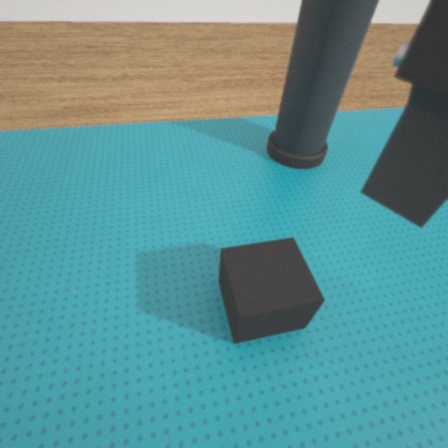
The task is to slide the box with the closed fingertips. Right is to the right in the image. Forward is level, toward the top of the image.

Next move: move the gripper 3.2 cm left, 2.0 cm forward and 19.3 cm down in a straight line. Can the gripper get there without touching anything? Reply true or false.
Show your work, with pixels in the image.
Path of the gripper's tip: [405, 192] to [242, 340]
Height above the table: 18.5 cm to -0.7 cm
After 13.4 cm, a finger hits the box at [259, 313].
Answer: false
